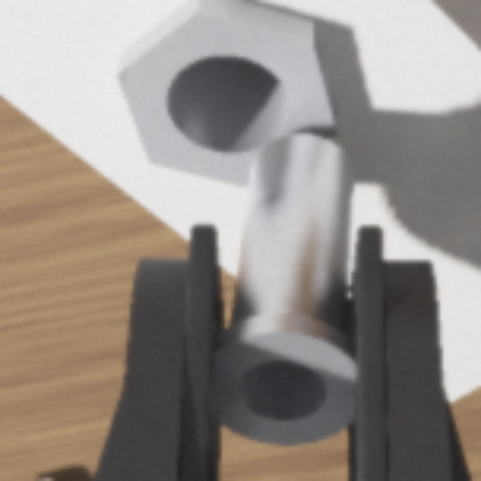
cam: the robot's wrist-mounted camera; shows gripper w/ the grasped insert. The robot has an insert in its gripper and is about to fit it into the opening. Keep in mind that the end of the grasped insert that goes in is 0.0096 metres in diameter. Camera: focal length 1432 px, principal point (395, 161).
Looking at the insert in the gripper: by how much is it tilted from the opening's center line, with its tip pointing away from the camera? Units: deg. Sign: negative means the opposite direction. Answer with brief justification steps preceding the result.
If it were straight, the insert would be seen about 40° from end-on
It's seen about 39° from end-on
Its rear end leans 40 - 39 = 1° towards the camera, so its tip points away from the camera
=> +1
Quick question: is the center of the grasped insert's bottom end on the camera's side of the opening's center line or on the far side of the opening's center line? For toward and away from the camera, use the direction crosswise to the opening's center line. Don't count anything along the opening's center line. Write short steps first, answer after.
Tip at (302, 175), opening at (228, 105)
Gap along the axis ≈ 1.8 mm
Pushed straight in, it lands at (303, 163)
Its miss has a component of 50.7 px away from the camera
Scale that way ≈ 8.54 px/mm
Offset = 50.7 / 8.54 = 5.9 mm
=> far side
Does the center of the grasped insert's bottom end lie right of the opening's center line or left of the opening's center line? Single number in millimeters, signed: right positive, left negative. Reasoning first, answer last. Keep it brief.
Tip at (302, 175), opening at (228, 105)
Gap along the axis ≈ 1.8 mm
Pushed straight in, it lands at (303, 163)
Its miss has a component of 80.1 px right
Scale that way ≈ 10.92 px/mm
Offset = 80.1 / 10.92 = 7.3 mm
=> +7.3
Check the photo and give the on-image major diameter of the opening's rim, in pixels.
124 px
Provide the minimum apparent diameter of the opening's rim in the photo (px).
97 px
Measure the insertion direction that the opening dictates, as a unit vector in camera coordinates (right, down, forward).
[-0.01, -0.63, 0.78]
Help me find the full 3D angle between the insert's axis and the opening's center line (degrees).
1°
